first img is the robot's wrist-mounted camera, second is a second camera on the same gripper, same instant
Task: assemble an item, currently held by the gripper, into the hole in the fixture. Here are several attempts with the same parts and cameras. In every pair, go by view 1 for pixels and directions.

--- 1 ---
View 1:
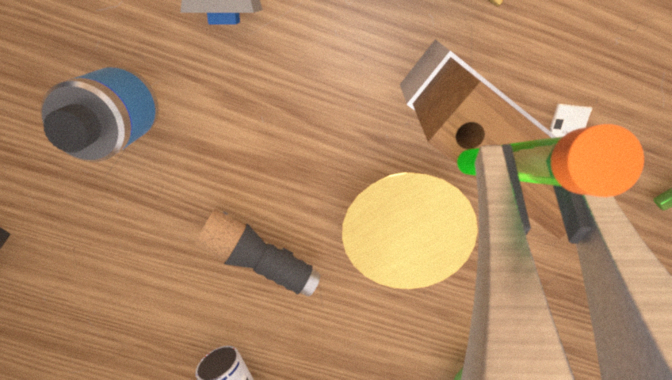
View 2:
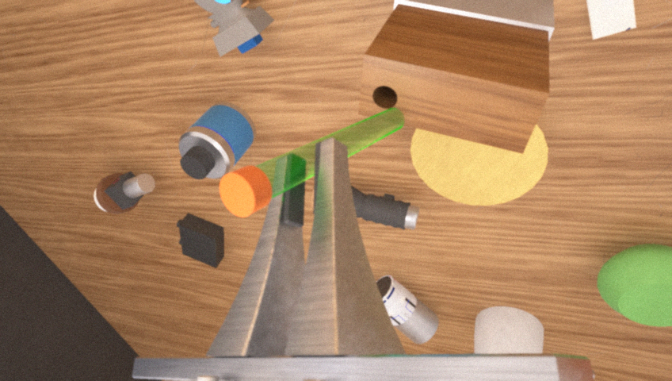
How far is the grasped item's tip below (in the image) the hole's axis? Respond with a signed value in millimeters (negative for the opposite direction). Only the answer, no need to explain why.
9
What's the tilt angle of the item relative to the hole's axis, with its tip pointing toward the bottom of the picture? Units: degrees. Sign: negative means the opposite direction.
22
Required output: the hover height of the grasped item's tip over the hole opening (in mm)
2

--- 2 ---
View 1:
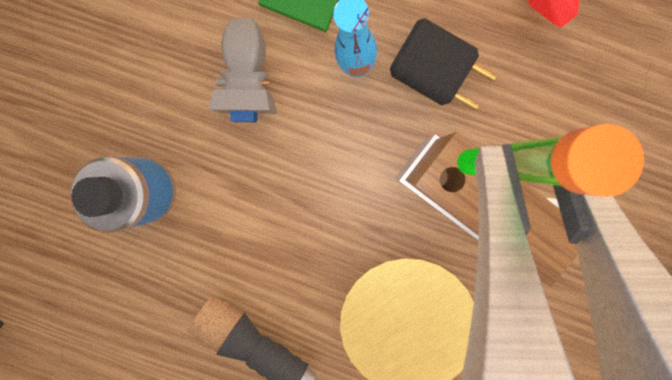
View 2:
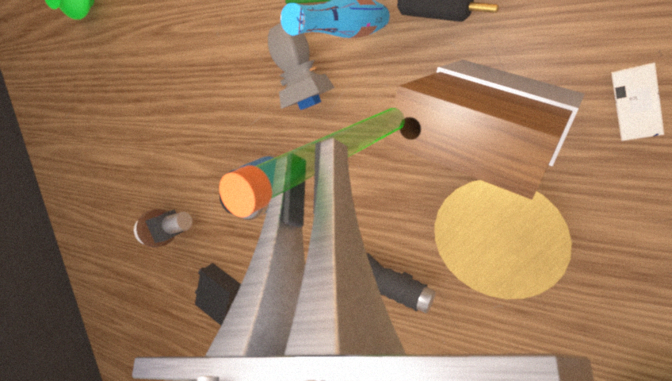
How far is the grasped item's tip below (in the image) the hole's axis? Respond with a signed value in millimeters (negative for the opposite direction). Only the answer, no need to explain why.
-7
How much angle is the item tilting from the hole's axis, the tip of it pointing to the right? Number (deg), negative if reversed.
0
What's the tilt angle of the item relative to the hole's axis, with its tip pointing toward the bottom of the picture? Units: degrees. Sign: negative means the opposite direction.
0
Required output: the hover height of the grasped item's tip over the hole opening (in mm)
16

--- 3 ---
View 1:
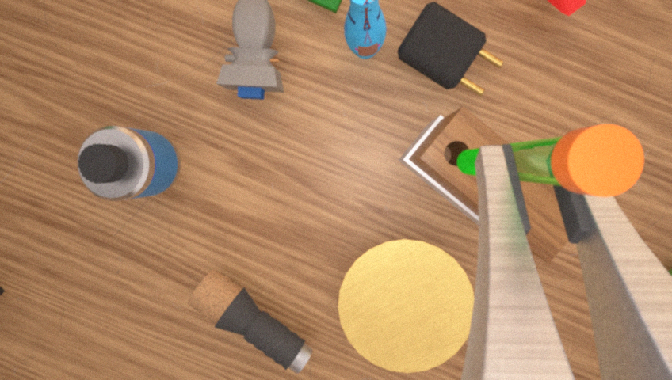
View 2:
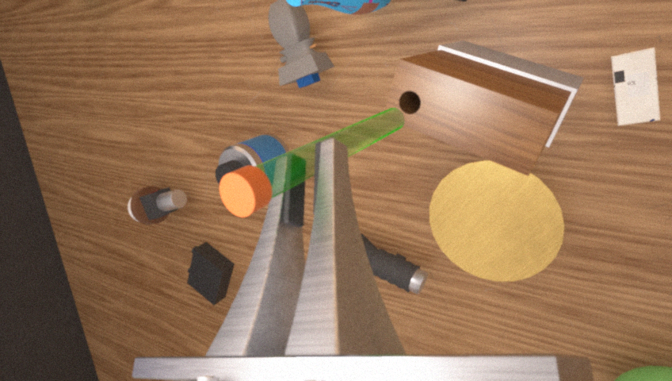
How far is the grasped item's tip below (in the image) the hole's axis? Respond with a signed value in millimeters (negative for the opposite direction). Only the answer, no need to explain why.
3
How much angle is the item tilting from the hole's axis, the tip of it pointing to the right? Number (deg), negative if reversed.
0
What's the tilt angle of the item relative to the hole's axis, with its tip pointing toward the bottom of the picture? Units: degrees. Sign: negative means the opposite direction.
0
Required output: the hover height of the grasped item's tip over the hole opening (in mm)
20

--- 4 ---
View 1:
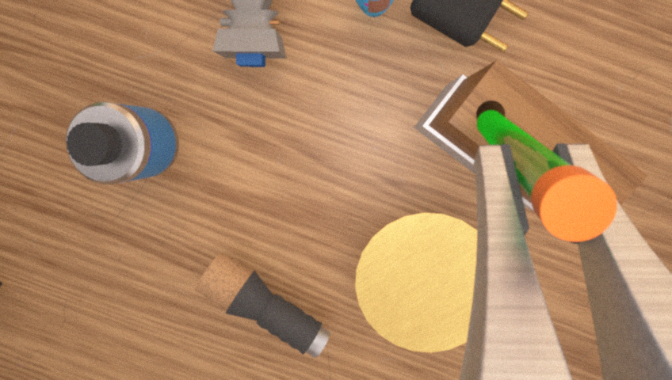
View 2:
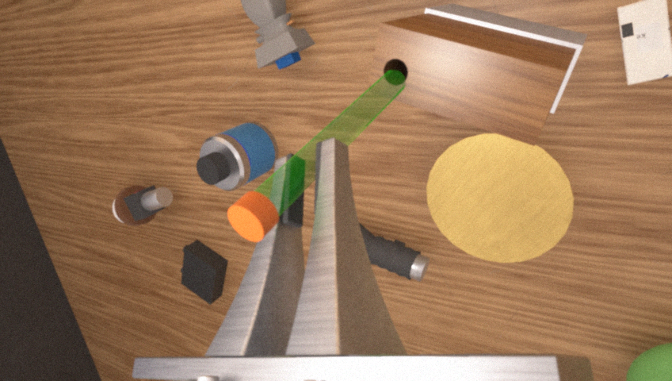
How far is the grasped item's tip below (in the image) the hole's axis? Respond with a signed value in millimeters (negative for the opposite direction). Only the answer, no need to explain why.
3
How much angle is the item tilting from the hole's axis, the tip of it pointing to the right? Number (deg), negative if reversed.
6
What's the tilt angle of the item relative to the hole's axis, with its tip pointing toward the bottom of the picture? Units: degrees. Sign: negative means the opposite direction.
-10
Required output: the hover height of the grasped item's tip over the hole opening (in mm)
2

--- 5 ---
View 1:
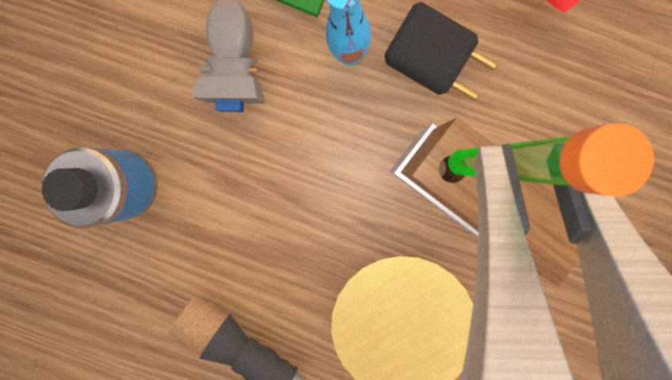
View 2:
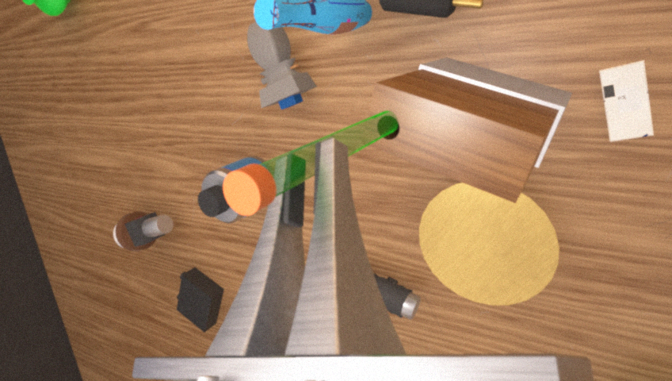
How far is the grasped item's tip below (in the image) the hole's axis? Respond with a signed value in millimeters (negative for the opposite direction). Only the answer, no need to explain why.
-2
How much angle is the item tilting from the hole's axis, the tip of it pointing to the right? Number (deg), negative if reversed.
-2
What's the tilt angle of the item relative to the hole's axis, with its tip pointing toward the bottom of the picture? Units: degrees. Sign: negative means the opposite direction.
0
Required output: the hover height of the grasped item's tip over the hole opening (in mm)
2
